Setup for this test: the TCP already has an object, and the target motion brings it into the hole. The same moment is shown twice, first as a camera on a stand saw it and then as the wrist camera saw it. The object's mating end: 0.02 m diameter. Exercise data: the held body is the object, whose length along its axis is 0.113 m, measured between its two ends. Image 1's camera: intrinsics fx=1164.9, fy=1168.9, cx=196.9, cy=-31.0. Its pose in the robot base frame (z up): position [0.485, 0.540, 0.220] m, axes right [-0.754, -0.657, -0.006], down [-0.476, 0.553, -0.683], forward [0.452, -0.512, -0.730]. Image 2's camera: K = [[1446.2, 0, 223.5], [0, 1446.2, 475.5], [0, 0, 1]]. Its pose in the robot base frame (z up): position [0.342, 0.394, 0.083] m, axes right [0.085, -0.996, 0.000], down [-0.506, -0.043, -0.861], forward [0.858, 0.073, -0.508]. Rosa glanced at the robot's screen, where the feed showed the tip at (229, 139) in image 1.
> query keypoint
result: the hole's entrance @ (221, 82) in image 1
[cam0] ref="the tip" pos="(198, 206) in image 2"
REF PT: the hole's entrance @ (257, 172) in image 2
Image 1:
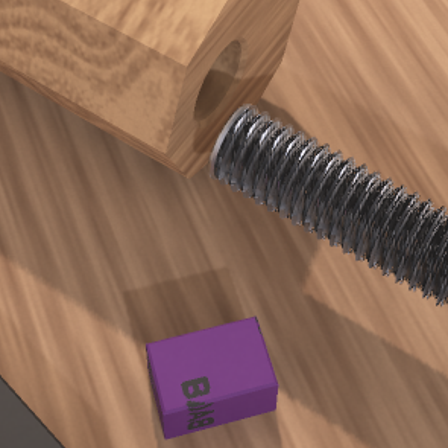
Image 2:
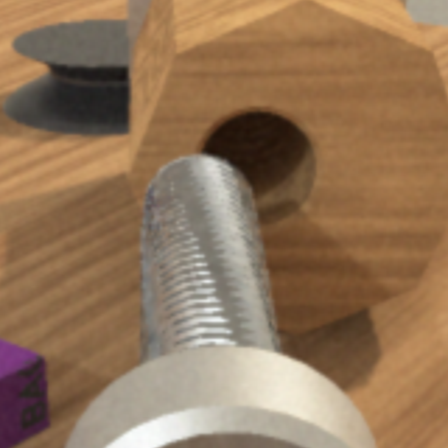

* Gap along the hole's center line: 9.3 mm
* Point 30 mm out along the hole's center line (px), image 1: (331, 140)
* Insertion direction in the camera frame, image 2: [-0.04, -0.51, 0.86]
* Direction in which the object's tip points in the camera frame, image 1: [-0.83, -0.40, 0.38]
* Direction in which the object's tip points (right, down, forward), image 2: [-0.04, -0.51, 0.86]
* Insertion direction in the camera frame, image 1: [-0.83, -0.40, 0.38]

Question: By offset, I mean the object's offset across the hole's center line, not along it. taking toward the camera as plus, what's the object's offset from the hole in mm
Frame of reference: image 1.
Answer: +3.2 mm
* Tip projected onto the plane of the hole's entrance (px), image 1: (196, 121)

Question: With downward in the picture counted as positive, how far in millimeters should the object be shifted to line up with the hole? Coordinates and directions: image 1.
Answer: -10.9 mm
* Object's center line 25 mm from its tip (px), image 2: (202, 261)
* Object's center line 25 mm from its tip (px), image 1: (323, 191)
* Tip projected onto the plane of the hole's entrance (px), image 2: (197, 189)
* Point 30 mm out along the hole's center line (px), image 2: (269, 232)
